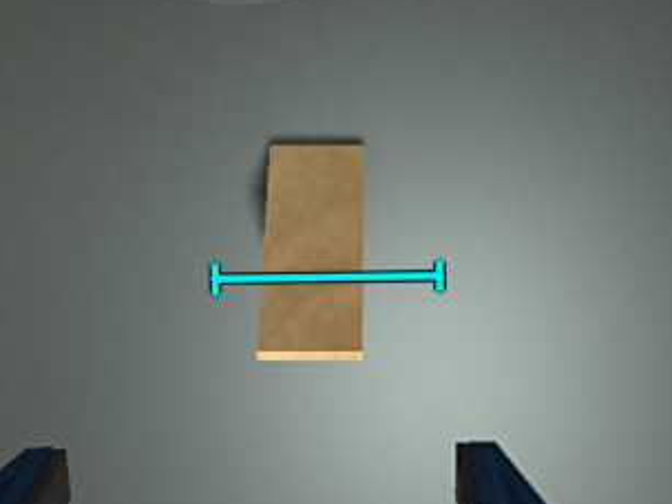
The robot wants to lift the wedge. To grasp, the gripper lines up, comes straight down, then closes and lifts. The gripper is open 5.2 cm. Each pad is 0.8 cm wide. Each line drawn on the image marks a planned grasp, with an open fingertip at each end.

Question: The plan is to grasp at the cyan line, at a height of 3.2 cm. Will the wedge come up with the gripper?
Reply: Yes
